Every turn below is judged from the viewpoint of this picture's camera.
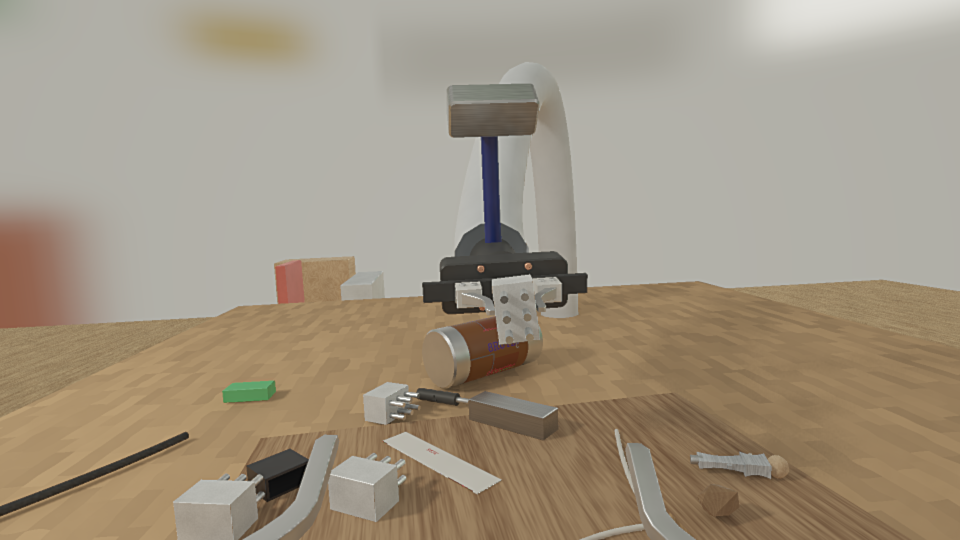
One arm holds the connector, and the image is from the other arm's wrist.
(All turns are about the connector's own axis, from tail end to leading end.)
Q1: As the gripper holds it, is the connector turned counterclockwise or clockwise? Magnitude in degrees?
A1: counterclockwise, 4.8°
